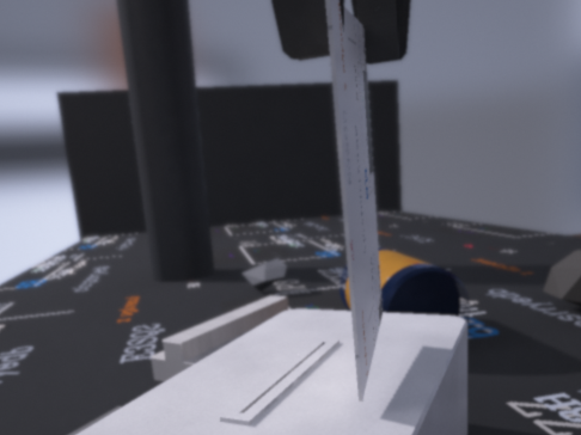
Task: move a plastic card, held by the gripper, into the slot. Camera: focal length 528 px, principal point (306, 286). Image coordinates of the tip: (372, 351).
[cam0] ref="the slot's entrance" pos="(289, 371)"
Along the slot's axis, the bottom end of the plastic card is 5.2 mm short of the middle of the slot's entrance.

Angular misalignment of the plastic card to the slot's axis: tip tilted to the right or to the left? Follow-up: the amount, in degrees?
Right, 2 degrees

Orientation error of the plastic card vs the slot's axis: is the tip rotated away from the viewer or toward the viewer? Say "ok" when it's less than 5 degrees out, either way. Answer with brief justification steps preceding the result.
If it were straight, the plastic card would be seen about 71° from end-on
It's seen about 64° from end-on
Its tail end leans 71 - 64 = 7° toward the viewer, so its tip points away from the viewer
=> Away

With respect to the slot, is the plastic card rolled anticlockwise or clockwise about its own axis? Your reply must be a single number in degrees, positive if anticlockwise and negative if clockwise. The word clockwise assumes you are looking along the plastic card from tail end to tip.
10

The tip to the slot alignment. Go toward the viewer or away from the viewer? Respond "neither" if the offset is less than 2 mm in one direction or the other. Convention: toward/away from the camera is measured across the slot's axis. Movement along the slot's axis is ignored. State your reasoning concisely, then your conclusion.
Tip at (372, 351), slot at (289, 371)
Gap along the axis ≈ 5.2 mm
Pushed straight in, it lands at (373, 368)
Its miss has a component of 1.2 px toward the viewer
Scale that way ≈ 1.29 px/mm
Offset = 1.2 / 1.29 = 0.9 mm
=> neither

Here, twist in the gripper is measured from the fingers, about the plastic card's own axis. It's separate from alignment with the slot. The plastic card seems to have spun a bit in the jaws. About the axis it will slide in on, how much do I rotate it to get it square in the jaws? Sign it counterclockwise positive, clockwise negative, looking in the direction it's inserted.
-15°

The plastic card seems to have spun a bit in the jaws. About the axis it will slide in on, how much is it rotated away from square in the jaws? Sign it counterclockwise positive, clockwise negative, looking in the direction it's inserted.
15°

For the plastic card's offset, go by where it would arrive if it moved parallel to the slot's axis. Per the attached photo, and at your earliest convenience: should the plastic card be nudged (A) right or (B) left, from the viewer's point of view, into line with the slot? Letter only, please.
B

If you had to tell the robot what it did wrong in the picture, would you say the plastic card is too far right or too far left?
I'd say it's too far right.
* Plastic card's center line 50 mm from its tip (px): (359, 170)
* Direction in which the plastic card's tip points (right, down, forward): [0.10, 0.94, 0.31]
